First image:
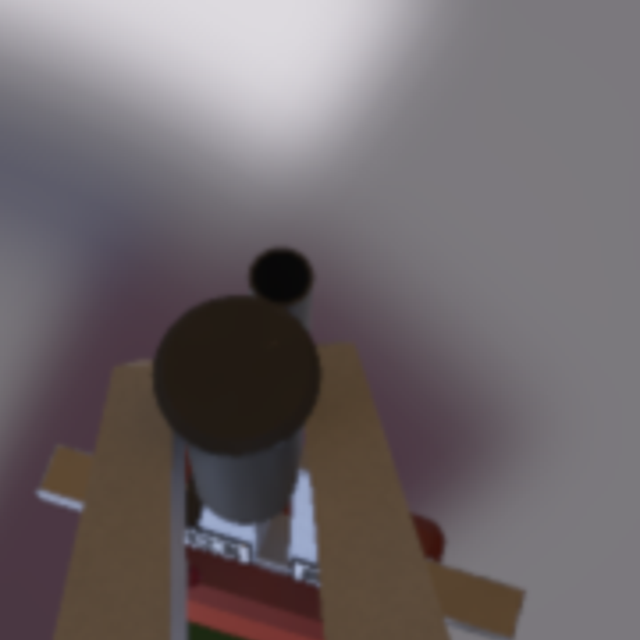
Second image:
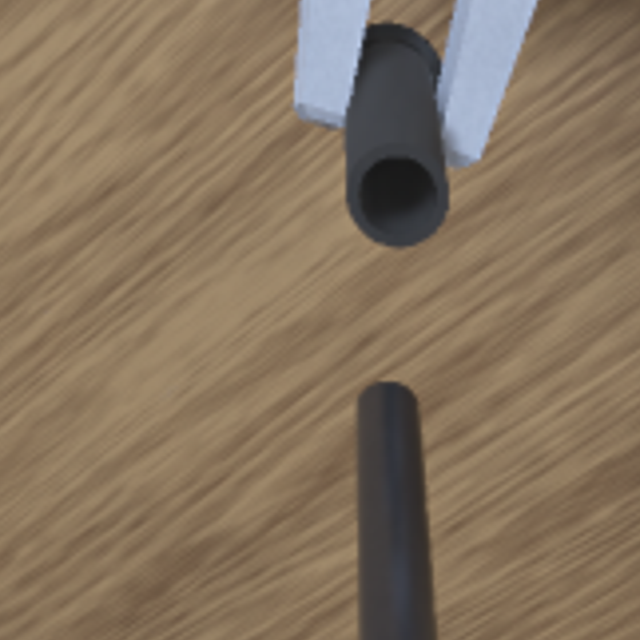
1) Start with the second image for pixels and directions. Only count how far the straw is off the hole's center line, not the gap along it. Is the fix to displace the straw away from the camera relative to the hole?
No

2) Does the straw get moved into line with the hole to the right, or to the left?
right

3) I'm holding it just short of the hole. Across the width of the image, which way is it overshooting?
To the left.
